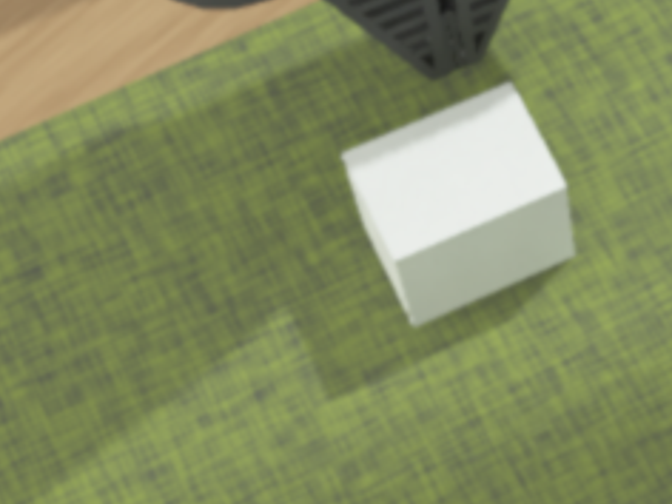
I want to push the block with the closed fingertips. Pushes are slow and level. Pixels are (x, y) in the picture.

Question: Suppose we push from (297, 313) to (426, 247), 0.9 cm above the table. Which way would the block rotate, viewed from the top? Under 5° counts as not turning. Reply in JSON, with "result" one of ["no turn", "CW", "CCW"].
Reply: {"result": "no turn"}

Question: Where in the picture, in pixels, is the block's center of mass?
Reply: (461, 206)

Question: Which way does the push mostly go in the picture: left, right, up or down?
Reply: right
